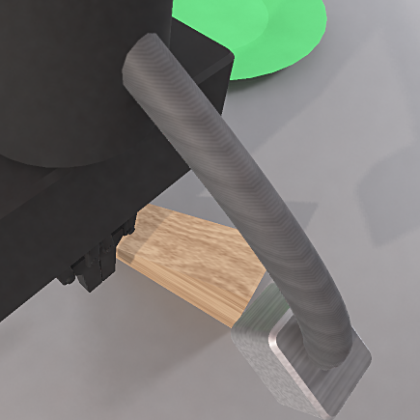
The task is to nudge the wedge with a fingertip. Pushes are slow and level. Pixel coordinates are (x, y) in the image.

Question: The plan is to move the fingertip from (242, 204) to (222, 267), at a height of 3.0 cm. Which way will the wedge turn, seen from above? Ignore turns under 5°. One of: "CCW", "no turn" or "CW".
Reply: CW
